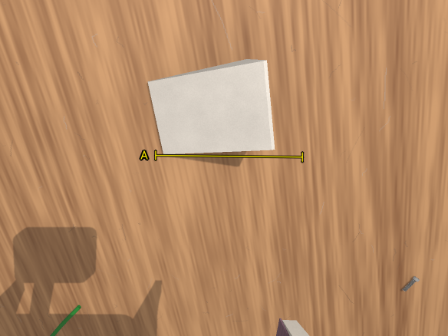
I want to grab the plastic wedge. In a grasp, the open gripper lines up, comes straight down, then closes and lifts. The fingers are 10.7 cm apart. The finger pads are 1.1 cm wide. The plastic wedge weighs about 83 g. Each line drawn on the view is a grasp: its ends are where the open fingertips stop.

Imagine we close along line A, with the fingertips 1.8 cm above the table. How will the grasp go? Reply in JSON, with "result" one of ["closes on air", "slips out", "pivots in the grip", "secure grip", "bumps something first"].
{"result": "slips out"}
